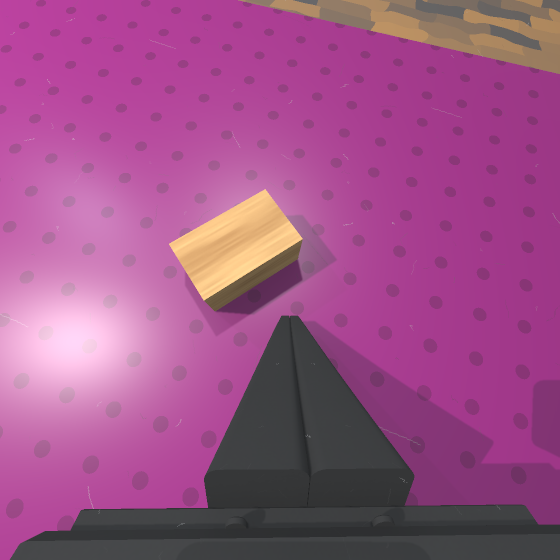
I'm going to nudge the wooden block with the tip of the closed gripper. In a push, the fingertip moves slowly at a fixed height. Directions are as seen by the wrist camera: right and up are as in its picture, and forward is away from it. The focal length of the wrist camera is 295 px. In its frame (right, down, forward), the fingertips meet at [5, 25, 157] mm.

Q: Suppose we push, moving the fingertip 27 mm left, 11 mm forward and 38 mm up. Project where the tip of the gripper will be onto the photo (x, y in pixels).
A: [240, 257]

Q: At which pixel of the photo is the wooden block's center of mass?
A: [239, 252]

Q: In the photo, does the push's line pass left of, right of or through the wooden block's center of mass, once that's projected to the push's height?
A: Through it

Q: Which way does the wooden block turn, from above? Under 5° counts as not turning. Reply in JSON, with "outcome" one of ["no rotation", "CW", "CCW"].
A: {"outcome": "no rotation"}
